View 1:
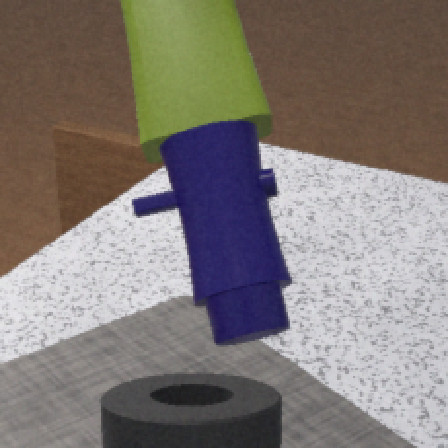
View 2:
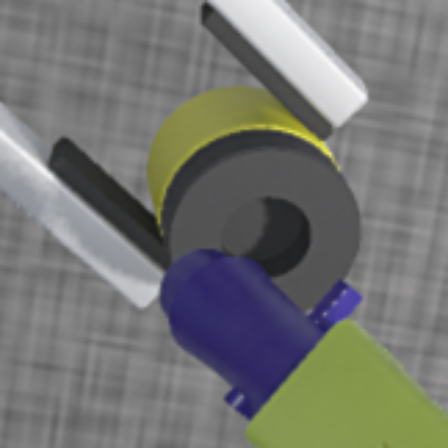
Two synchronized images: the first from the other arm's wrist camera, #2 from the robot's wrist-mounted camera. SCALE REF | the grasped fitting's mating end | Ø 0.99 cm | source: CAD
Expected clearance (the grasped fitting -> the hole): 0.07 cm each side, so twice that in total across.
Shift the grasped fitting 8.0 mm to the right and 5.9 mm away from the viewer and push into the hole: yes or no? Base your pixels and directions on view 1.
No. That move goes the wrong way. Swing the grasped fitting's tail end 13 degrees to the right and 19 degrees toward the viewer, pivoting on its leading end. Shift the grasped fitting 8.0 mm to the left and 5.9 mm away from the viewer. Then push it straight in.
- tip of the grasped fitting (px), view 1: (253, 337)
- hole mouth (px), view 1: (191, 394)
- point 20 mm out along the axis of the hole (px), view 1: (190, 244)
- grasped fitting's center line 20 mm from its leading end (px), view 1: (218, 184)
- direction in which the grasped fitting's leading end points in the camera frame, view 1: [0.22, 0.97, -0.07]
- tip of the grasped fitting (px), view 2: (195, 284)
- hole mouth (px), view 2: (266, 238)
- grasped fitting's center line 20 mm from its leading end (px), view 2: (288, 367)
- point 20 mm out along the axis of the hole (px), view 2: (297, 312)
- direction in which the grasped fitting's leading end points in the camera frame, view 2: [-0.67, -0.46, 0.59]
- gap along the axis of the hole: 9.2 mm
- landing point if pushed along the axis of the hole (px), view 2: (185, 251)
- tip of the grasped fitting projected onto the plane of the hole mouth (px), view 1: (252, 407)

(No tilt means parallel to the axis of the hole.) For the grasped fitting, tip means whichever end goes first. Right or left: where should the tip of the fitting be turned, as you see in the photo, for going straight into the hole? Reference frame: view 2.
right

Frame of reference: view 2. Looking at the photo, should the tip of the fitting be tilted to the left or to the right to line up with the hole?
To the right.
